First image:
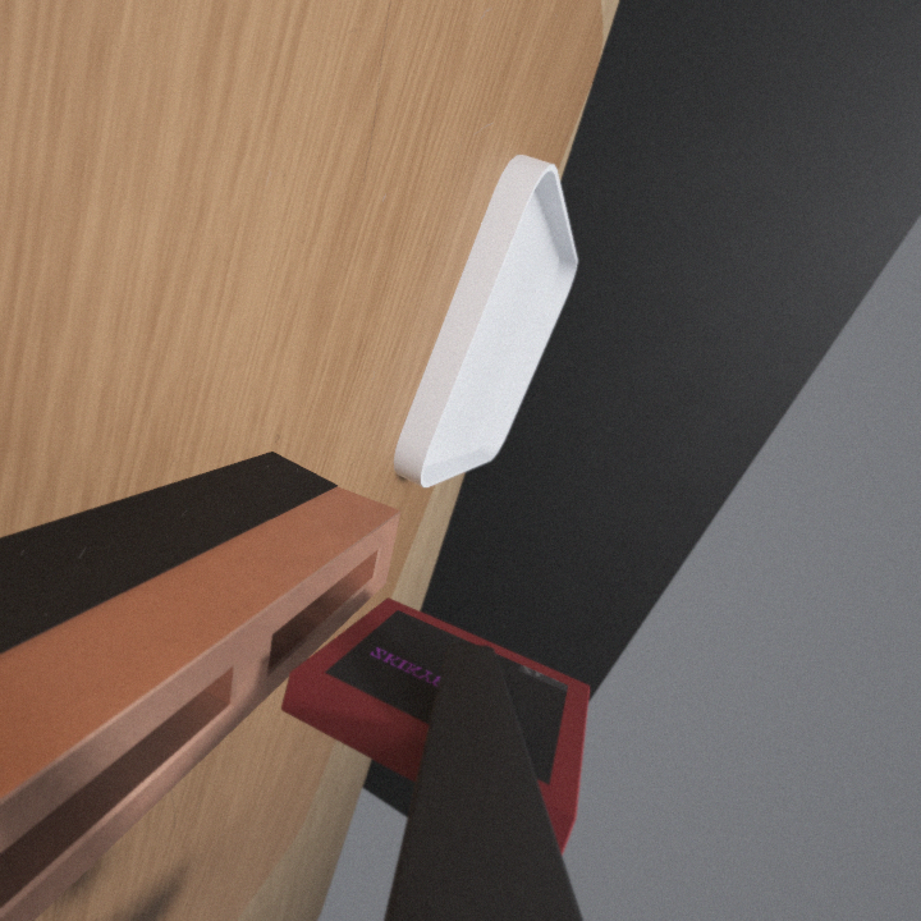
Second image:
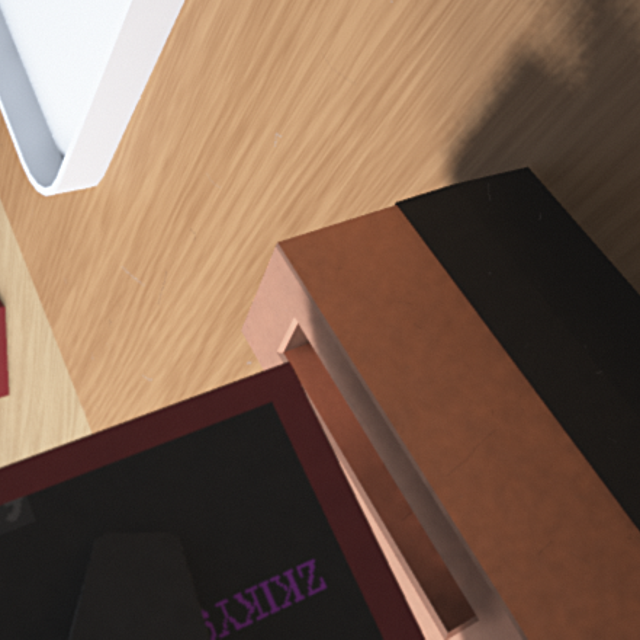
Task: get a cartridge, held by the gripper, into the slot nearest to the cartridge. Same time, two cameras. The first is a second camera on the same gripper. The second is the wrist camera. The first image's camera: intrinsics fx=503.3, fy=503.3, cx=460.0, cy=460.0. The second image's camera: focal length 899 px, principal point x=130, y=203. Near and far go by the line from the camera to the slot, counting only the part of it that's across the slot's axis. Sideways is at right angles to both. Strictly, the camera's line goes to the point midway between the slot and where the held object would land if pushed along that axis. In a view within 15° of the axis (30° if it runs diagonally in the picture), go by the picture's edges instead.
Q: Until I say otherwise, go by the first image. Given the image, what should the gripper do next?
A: Roll the cartridge 9.9 degrees counterclockwise, as seen from its back end. Move the cartridge 7.4 mm toward the top of the picture and 1.8 mm to the far side. Then guide it straight in.
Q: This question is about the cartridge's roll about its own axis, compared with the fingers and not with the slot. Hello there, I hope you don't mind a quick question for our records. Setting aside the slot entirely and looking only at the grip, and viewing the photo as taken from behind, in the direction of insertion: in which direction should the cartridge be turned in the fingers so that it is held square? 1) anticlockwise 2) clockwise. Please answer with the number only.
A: 1
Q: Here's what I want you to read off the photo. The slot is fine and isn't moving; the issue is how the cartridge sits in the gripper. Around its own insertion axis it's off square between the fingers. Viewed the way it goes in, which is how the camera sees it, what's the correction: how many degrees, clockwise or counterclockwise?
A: 27.5 degrees counterclockwise
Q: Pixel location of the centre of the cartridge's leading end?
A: x=342, y=643
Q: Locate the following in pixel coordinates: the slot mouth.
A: x=333, y=601
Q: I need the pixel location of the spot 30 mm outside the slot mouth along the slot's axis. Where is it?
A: x=447, y=653
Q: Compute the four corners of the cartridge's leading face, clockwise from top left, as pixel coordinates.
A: x=289, y=671, x=387, y=597, x=379, y=624, x=279, y=709
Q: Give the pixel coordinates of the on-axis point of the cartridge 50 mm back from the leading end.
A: x=555, y=745
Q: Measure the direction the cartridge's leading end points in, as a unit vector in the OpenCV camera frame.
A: [-0.91, -0.31, 0.26]
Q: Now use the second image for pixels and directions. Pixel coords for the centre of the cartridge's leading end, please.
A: x=353, y=521
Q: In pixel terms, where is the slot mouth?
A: x=365, y=468
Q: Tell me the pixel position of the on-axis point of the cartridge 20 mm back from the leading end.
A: x=214, y=583
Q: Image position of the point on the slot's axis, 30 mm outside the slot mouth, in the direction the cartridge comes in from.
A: x=168, y=553
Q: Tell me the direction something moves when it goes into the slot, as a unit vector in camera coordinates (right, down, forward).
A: [0.91, -0.26, 0.33]
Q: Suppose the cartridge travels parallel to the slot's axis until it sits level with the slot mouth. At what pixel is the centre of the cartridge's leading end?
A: x=401, y=499
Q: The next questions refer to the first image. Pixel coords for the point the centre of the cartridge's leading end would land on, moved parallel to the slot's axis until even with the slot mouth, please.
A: x=315, y=630
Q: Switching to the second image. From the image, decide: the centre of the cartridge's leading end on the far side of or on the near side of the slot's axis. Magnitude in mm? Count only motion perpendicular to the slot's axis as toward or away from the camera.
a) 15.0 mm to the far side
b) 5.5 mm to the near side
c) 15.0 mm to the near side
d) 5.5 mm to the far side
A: b
